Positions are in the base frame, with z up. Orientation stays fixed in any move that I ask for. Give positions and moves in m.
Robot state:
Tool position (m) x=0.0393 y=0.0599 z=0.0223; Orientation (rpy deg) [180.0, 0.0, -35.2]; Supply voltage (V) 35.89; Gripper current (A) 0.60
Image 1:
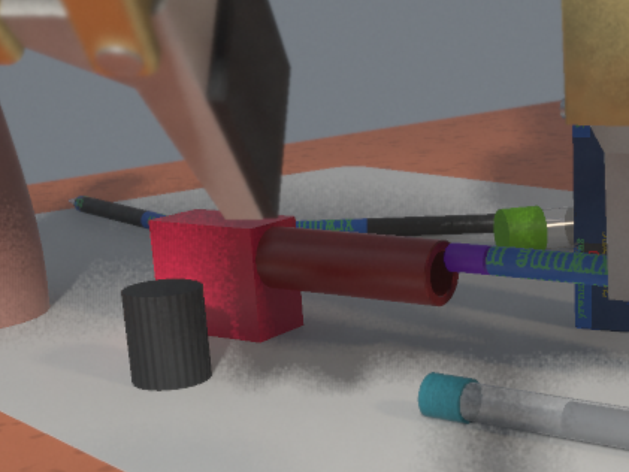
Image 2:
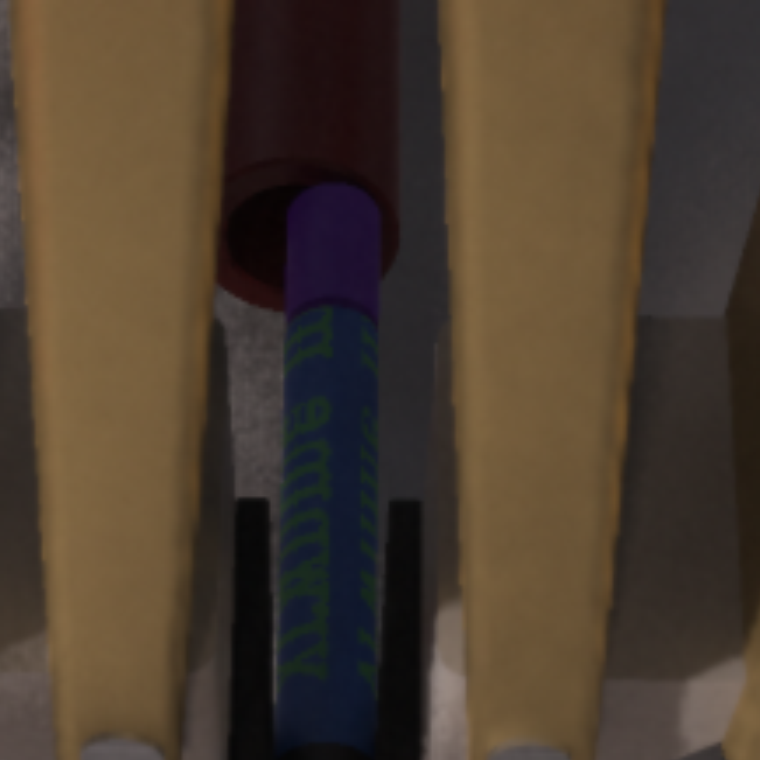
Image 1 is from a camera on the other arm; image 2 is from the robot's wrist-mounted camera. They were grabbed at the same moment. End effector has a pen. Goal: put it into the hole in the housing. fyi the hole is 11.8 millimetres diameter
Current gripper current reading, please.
0.60 A
